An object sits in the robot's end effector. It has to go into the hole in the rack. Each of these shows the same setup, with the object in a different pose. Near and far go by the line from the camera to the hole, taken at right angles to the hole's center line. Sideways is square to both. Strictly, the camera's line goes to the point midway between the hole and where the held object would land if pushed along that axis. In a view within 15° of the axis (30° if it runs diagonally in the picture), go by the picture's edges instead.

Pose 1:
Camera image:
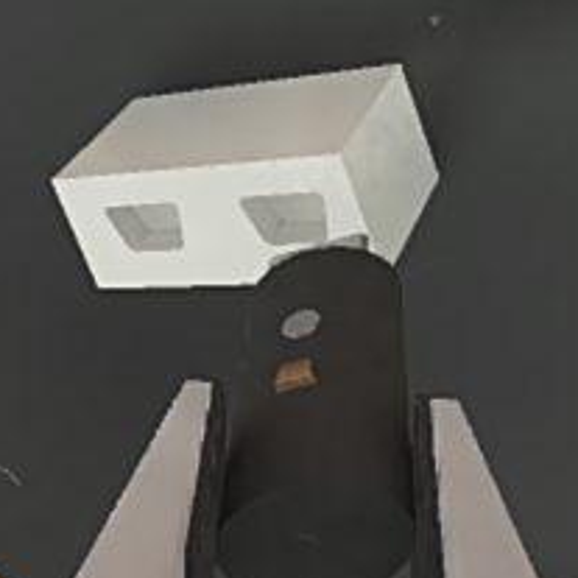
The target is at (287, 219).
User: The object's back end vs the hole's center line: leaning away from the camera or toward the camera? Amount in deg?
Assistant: toward, 14 degrees

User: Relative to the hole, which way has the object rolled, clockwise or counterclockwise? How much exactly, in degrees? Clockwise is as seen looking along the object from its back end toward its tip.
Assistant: 0 degrees

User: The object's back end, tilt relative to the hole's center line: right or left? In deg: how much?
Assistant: right, 15 degrees

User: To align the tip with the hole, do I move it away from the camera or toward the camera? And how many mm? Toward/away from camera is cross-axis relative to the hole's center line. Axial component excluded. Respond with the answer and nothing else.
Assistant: away, 8.8 mm

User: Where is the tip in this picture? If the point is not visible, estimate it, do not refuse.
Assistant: (326, 268)

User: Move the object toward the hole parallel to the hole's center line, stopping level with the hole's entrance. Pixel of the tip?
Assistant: (357, 215)

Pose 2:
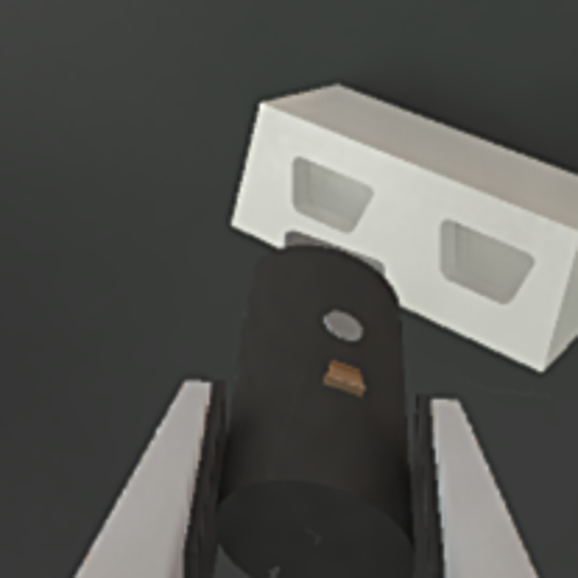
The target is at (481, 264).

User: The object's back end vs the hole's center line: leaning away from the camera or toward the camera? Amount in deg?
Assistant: toward, 11 degrees

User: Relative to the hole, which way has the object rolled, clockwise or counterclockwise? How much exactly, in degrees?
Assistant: clockwise, 10 degrees

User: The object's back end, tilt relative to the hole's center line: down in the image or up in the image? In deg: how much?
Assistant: down, 30 degrees

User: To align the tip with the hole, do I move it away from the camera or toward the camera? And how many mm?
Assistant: toward, 10.1 mm

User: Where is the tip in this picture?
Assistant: (326, 268)

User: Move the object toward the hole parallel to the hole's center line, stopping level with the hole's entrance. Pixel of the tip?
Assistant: (395, 232)
